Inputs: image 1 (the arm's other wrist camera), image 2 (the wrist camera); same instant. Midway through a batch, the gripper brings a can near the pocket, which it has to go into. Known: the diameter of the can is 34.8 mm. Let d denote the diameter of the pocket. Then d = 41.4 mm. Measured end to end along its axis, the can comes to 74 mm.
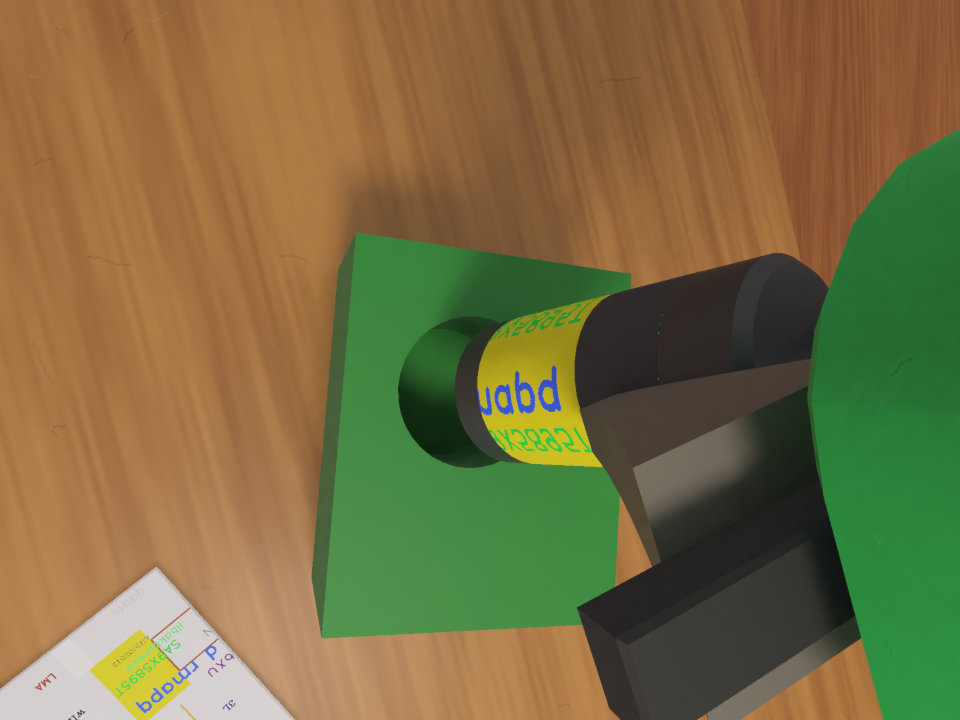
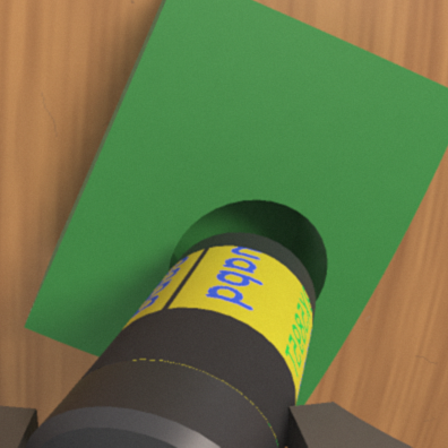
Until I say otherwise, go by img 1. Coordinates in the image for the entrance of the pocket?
(473, 391)

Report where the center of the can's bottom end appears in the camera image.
(508, 392)

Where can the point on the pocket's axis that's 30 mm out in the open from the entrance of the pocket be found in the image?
(513, 392)

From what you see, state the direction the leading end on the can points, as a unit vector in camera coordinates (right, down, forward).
[-0.59, 0.11, 0.80]

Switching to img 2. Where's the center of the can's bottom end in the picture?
(241, 297)

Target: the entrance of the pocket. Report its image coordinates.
(249, 274)

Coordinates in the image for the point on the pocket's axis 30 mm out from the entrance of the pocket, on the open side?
(268, 333)

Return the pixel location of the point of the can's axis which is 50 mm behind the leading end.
(181, 420)

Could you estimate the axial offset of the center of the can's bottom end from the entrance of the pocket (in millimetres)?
15.6 mm

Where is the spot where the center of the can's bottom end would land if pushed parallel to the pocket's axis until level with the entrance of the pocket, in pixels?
(234, 269)

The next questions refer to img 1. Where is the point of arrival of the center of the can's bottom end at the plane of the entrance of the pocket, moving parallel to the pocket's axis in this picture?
(487, 391)

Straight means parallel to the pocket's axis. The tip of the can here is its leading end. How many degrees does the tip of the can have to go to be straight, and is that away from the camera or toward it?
18°, away from the camera

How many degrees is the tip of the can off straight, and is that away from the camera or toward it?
18°, toward the camera

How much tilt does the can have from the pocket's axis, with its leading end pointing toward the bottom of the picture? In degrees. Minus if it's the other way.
4

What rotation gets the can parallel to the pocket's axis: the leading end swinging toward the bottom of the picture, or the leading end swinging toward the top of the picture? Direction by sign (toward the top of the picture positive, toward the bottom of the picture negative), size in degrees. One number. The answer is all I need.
4

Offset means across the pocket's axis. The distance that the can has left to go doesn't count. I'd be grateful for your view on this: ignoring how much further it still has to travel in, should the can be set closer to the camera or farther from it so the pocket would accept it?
closer

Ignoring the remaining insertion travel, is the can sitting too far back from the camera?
Yes.

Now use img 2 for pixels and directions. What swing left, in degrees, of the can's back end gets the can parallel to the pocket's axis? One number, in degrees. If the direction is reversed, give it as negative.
-17

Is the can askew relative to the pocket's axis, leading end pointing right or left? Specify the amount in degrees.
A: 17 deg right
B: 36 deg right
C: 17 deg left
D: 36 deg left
A
